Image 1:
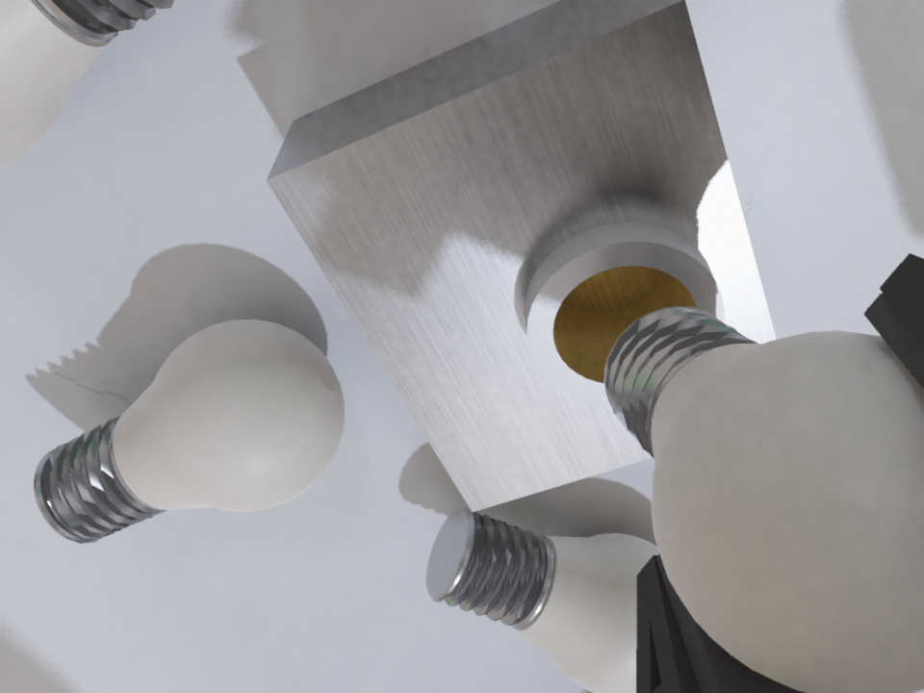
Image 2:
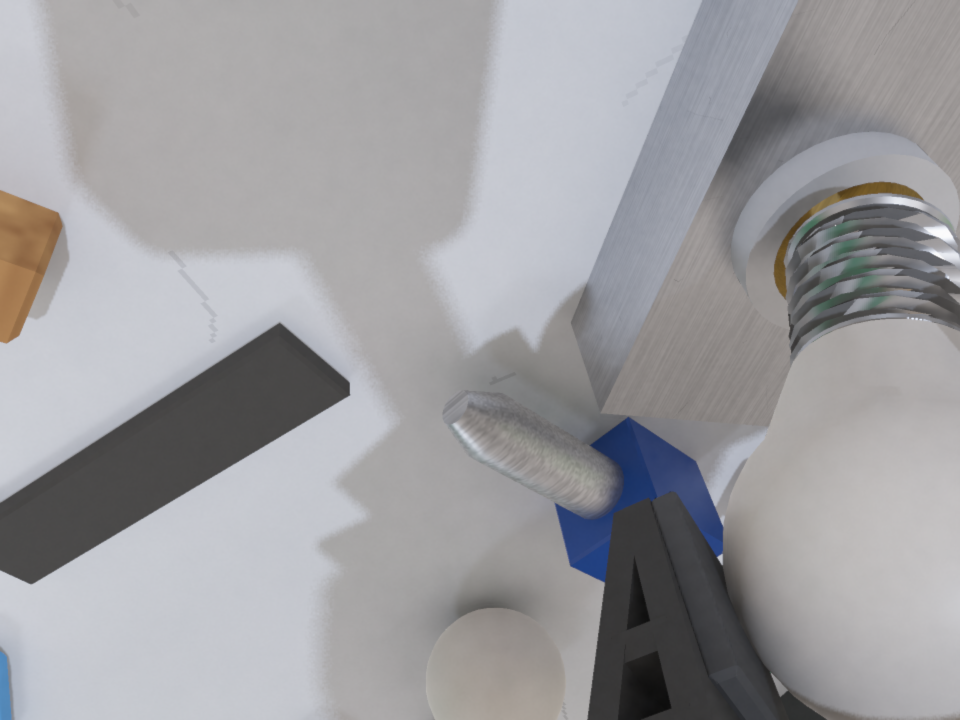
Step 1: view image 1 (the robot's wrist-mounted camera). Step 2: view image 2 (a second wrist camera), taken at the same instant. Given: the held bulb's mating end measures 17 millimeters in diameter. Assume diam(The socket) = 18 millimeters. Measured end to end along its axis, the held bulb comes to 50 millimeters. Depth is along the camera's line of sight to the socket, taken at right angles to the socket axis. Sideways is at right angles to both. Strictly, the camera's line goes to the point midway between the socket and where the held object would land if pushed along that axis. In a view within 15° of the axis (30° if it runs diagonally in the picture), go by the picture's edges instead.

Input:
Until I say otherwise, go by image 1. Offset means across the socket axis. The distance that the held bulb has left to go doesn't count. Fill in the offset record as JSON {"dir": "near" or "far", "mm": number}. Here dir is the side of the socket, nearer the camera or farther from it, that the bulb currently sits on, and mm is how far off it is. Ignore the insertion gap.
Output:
{"dir": "far", "mm": 4}
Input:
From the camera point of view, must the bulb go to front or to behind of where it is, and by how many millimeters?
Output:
To front, 4 mm
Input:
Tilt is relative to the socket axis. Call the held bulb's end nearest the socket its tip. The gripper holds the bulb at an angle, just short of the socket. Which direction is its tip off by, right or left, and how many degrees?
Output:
Left, 14.4 degrees
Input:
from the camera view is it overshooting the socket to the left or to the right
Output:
to the right
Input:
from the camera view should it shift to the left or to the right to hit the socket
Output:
to the left
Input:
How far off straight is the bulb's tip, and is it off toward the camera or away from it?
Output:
15.1°, away from the camera
